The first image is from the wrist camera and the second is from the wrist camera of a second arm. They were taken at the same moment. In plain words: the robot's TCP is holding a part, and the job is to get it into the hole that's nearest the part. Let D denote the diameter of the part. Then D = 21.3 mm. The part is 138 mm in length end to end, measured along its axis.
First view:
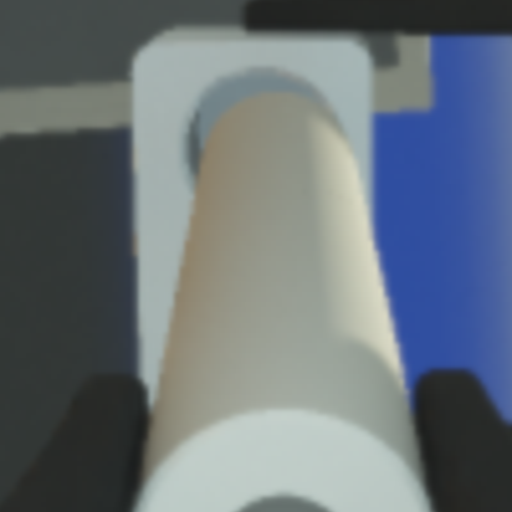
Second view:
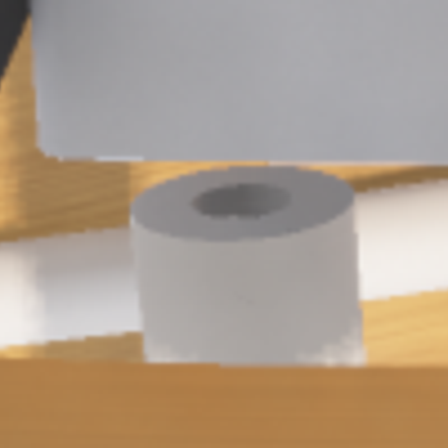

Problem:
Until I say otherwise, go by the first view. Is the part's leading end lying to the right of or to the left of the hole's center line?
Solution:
Right

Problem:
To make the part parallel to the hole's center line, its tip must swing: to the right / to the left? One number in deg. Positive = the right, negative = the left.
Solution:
2

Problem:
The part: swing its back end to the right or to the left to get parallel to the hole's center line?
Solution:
Left
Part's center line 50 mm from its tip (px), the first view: (278, 252)
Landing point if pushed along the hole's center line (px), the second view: (239, 112)

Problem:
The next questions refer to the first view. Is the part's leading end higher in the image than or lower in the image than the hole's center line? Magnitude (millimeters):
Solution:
Lower, 1.2 mm

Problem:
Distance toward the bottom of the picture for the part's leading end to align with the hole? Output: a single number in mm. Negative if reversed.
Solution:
-1.2
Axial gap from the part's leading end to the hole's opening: 8.8 mm
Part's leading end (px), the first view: (277, 166)
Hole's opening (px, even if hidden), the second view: (228, 103)
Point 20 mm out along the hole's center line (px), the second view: (235, 295)
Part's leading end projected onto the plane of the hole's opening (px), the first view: (279, 157)
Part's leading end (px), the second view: (242, 200)
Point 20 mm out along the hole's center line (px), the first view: (255, 170)
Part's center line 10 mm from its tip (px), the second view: (249, 297)
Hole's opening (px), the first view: (261, 149)

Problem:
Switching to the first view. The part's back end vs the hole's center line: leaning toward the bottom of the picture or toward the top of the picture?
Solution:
Down

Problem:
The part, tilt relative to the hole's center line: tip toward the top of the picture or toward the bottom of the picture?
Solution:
Up
